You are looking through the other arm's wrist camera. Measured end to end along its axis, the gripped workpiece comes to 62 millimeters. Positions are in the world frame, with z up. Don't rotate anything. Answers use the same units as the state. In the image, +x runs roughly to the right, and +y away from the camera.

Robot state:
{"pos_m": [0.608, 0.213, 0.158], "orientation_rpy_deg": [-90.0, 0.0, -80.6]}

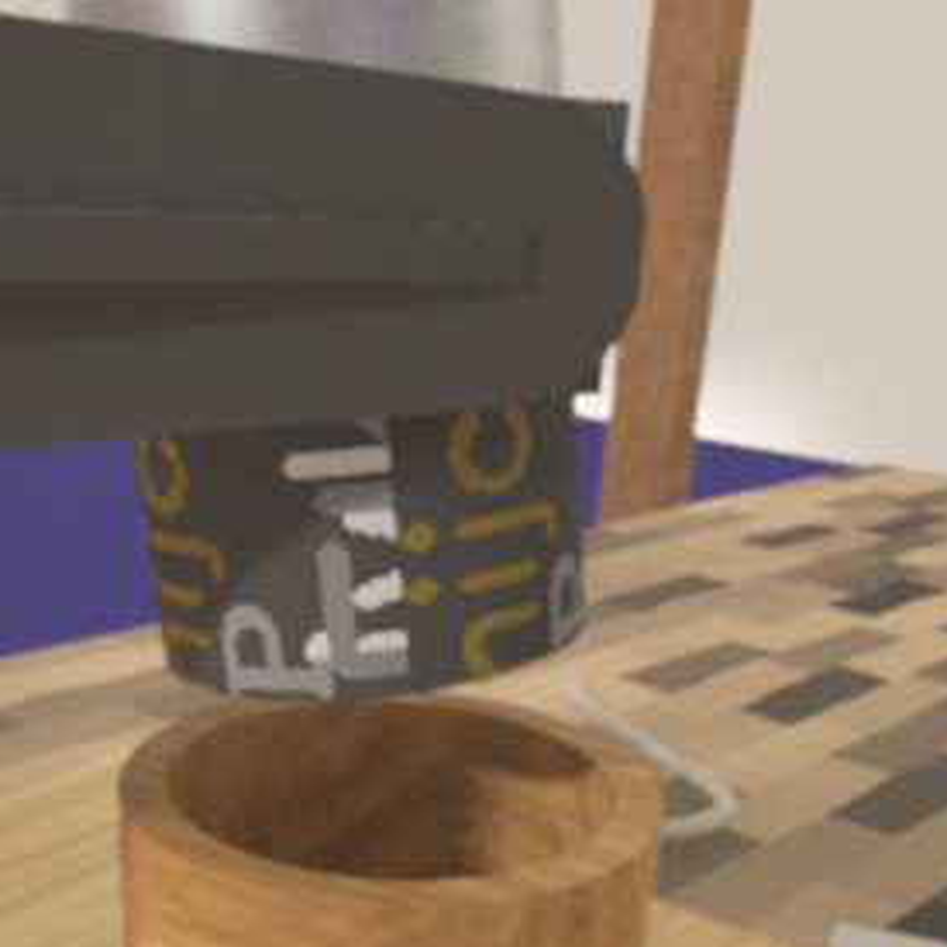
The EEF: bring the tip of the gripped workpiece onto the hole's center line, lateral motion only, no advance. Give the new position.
[0.609, 0.207, 0.158]

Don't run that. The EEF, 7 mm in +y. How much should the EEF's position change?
[0.000, 0.007, 0.000]
